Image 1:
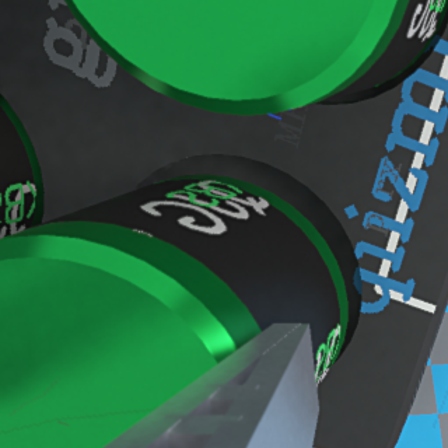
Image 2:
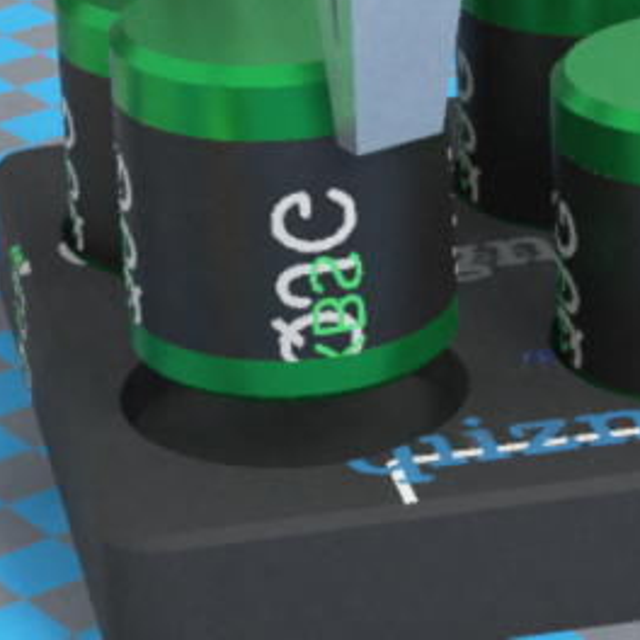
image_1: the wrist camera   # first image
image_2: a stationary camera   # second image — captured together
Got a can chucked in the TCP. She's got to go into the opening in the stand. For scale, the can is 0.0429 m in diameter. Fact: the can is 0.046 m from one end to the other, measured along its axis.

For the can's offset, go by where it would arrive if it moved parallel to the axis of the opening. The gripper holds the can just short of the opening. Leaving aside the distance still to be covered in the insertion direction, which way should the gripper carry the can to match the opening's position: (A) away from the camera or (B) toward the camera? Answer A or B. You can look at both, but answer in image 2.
A
